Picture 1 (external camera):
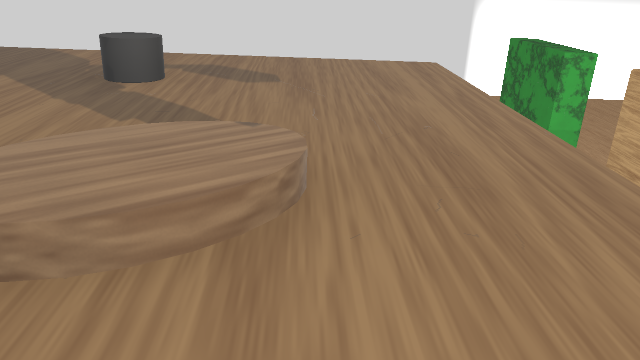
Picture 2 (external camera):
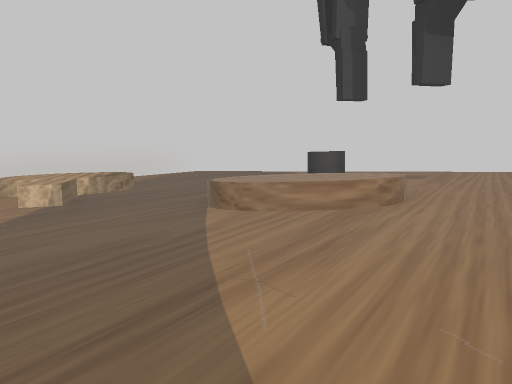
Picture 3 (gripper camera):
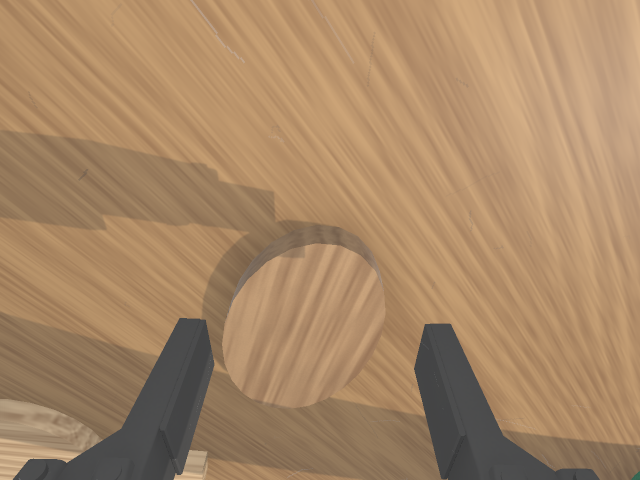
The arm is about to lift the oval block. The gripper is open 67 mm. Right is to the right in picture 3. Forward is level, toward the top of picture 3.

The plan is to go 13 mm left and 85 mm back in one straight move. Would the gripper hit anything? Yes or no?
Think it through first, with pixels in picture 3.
Path of the gripper's tip: (314, 344) to (287, 475)
Height above the table: 67 mm to 67 mm
Nothing is in the way.
Answer: No
